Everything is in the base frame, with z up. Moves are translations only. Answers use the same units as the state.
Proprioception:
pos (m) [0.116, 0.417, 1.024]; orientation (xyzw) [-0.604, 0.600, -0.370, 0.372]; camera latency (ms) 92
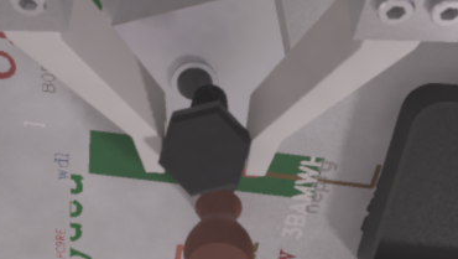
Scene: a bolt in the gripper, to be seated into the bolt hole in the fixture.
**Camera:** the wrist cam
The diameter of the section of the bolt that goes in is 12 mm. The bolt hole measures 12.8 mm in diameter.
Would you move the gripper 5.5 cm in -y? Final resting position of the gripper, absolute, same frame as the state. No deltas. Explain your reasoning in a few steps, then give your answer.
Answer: Now at [0.116, 0.417, 1.024]
Move by [0.000, -0.055, 0.000]
x: 0.116 + 0.000 = 0.116
y: 0.417 - 0.055 = 0.362
z: 1.024 + 0.000 = 1.024
=> [0.116, 0.362, 1.024]

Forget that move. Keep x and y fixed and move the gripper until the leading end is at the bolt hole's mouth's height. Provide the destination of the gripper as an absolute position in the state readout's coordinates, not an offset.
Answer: [0.116, 0.417, 1.012]
